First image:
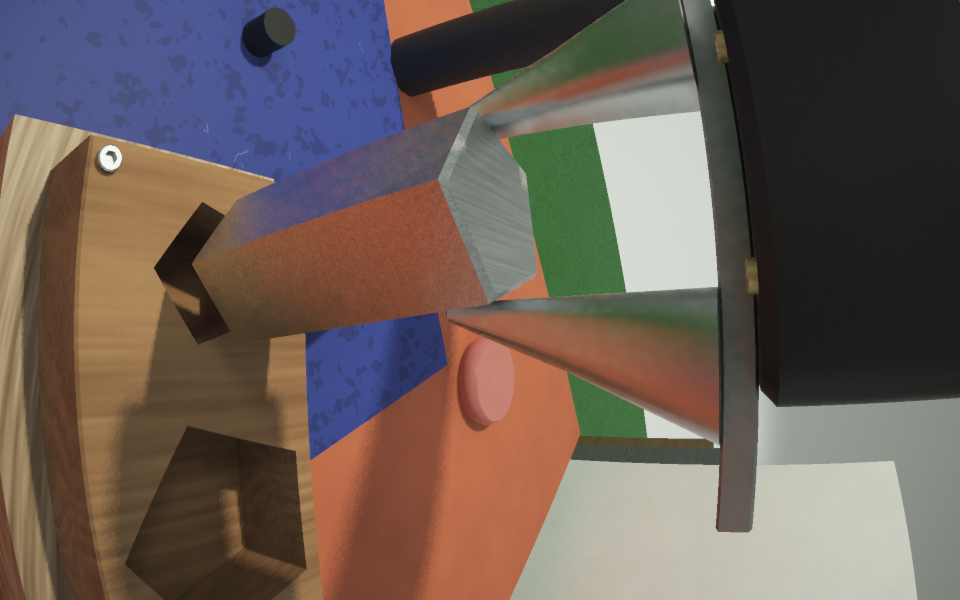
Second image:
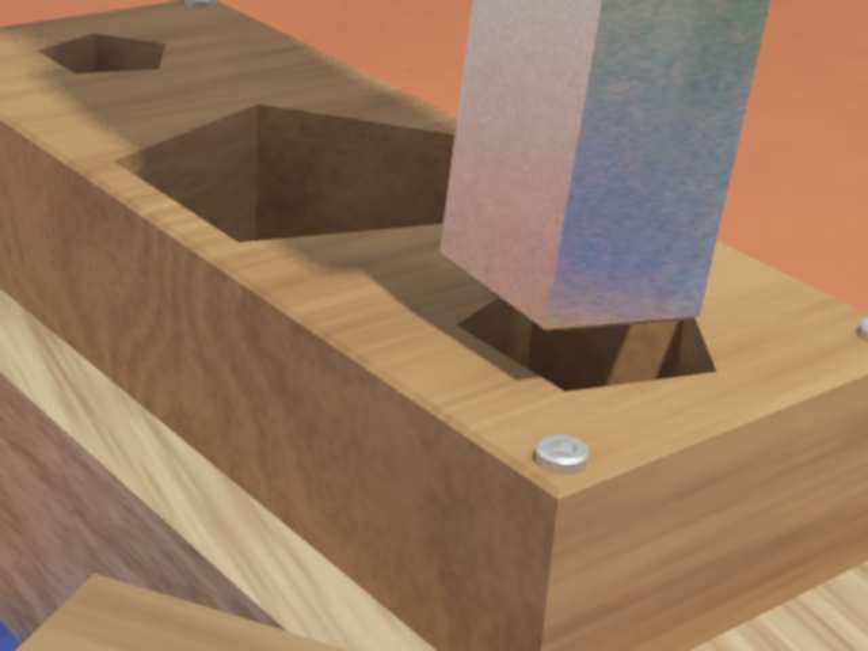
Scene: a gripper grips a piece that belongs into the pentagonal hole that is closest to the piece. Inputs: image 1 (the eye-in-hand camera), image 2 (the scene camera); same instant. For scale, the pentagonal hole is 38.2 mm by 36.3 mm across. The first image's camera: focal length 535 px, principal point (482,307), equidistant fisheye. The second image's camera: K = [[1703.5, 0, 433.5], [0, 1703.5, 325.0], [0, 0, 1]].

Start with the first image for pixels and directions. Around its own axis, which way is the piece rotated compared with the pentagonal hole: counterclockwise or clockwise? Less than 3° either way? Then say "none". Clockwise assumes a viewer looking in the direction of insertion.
none

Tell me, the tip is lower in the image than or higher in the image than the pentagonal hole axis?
Lower

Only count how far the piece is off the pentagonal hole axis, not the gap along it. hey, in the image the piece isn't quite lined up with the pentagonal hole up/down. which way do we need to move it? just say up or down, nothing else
up

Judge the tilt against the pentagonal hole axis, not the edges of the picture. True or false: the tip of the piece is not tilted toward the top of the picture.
True

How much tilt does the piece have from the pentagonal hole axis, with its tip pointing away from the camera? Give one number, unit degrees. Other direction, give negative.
-1

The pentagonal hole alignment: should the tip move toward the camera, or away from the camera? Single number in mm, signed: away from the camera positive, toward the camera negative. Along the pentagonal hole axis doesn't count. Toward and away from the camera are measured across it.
-4

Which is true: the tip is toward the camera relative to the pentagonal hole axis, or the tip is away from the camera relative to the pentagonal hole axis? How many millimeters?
Away, 4 mm
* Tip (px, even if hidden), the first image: (251,273)
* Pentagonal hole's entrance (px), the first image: (217,274)
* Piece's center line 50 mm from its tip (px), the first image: (401,230)
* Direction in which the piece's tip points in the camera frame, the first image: [-0.88, 0.13, 0.46]
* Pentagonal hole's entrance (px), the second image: (592,329)
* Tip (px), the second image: (576,271)
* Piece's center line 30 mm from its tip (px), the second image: (611,76)
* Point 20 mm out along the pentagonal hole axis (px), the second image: (607,203)
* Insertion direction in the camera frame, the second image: [-0.06, 0.89, 0.45]
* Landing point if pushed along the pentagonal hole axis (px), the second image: (569,336)
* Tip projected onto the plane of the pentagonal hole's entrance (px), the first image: (229,276)

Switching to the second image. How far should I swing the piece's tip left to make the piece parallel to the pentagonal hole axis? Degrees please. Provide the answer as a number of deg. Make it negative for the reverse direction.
-3
